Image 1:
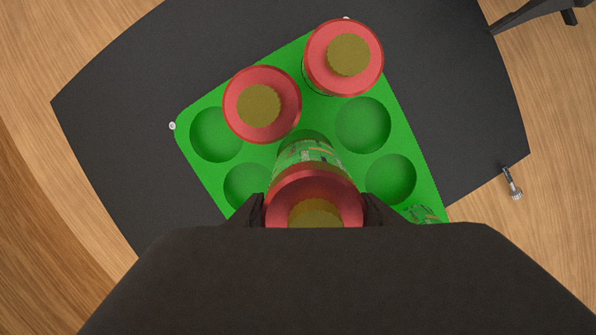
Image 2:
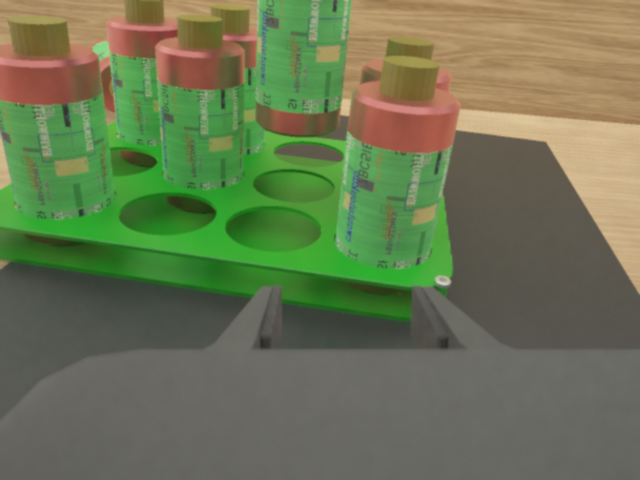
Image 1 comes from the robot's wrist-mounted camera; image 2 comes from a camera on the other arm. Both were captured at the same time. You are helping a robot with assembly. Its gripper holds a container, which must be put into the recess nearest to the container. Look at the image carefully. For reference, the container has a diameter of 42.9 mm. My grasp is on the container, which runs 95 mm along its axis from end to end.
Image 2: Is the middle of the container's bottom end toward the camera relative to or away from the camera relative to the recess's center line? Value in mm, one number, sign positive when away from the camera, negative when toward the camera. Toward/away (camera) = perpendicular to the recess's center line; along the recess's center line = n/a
0
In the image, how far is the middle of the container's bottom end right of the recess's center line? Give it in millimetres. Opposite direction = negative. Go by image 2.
0
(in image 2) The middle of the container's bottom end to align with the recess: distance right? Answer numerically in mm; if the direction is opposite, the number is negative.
0
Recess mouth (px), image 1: (305, 158)
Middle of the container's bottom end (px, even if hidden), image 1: (308, 169)
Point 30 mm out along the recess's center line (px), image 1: (307, 168)
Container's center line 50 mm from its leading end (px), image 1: (311, 195)
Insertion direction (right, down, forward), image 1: [0.00, -0.25, 0.97]
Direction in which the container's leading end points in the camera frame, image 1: [0.00, -0.25, 0.97]
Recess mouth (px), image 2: (294, 184)
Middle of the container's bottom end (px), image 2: (297, 124)
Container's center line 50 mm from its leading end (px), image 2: (303, 20)
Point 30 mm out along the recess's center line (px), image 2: (297, 131)
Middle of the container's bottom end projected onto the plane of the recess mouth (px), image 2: (293, 184)
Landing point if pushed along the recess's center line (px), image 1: (306, 157)
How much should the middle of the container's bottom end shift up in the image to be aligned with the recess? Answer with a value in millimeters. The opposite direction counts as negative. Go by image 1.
0
